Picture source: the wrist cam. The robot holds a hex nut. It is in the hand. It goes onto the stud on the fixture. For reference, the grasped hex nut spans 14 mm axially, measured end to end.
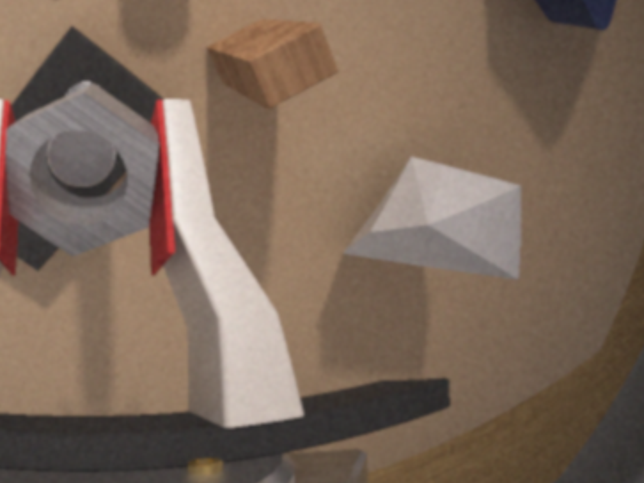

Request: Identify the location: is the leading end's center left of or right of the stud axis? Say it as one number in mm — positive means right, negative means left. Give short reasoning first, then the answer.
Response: Leading end at (88, 158), stud at (81, 155)
Gap along the axis ≈ 11.7 mm
Pushed straight on, it lands at (88, 141)
Its miss has a component of 6.7 px right
Scale that way ≈ 4.49 px/mm
Offset = 6.7 / 4.49 = 1.5 mm
Answer: 1.5
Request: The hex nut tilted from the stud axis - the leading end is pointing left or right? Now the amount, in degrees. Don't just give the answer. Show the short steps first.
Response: Leading end at (88, 158)
10 mm back along its center line: (80, 172)
If it were straight, that would be at (87, 175)
The difference has a component of 6.4 px left
At about 5.66 px/mm, that's 6.4 / 5.66 = 1.1 mm
Its tail end leans asin(1.1 / 10) = 6° that way, so its leading end points right
Answer: right, 6°
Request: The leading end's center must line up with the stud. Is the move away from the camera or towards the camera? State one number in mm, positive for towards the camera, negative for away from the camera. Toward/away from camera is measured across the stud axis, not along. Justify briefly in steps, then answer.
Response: Leading end at (88, 158), stud at (81, 155)
Gap along the axis ≈ 11.7 mm
Pushed straight on, it lands at (88, 141)
Its miss has a component of 14.1 px towards the camera
Scale that way ≈ 4.3 px/mm
Offset = 14.1 / 4.3 = 3.3 mm
Answer: -3.3
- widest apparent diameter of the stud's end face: 64 px
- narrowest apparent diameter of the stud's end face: 61 px
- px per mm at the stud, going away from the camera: 4.3
